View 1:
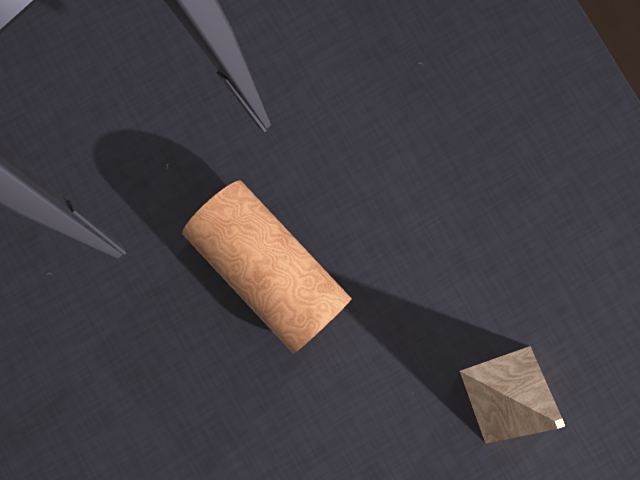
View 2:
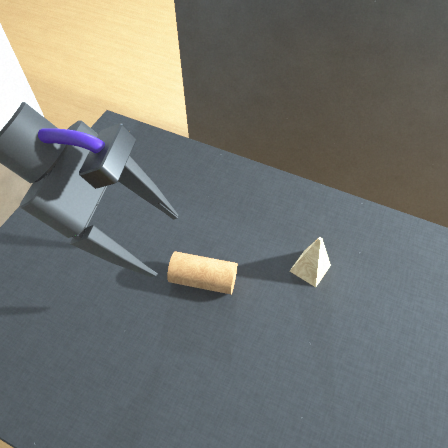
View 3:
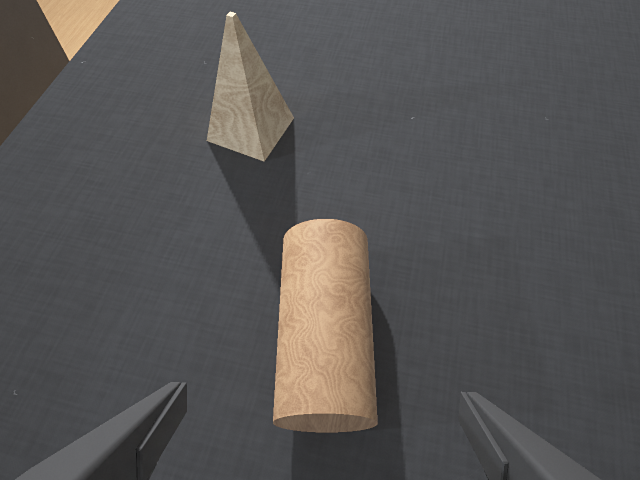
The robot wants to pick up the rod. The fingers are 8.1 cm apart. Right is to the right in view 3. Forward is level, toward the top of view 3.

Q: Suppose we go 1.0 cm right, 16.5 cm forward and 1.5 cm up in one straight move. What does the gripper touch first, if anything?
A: Nothing
